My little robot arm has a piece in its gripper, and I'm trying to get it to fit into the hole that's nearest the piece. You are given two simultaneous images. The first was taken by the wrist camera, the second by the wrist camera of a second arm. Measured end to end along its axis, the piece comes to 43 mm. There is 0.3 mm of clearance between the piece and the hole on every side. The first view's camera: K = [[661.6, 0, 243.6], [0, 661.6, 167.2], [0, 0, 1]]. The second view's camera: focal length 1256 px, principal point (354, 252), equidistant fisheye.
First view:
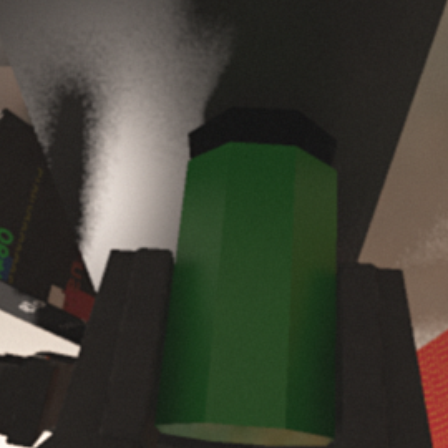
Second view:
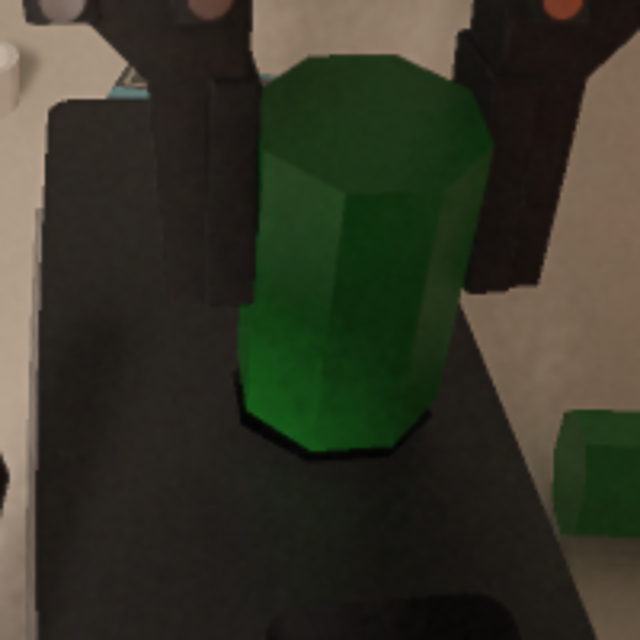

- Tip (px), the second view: (336, 374)
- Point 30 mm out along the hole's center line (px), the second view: (353, 211)
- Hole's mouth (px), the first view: (261, 155)
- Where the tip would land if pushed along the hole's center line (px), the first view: (261, 159)
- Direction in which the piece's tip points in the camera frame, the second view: [-0.10, 0.73, 0.67]
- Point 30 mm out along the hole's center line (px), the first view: (255, 310)
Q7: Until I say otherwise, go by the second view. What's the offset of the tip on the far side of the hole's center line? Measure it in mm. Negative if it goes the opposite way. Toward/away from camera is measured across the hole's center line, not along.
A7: -1
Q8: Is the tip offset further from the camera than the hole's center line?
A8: No
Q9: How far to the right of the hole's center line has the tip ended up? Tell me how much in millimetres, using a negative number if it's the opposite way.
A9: 0
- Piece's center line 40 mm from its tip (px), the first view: (245, 415)
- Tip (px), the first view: (261, 179)
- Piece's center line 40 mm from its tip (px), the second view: (370, 138)
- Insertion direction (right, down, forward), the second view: [-0.10, 0.82, 0.56]
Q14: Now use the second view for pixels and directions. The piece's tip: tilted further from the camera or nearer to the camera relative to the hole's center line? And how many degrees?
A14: Further, 8°
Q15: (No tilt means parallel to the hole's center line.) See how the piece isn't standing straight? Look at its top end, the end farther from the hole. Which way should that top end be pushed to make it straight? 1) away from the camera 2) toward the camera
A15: 1
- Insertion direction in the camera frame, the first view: [0.05, -0.81, 0.58]
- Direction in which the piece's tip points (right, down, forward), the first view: [0.07, -0.89, 0.46]
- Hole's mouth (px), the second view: (331, 394)
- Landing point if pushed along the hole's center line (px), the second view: (333, 399)
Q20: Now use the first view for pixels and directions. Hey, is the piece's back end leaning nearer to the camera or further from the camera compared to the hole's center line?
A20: Further
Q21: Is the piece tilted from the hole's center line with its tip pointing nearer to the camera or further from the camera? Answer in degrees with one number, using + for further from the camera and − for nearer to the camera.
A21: -8
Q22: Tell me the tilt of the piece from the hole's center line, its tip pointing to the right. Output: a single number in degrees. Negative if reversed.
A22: 1
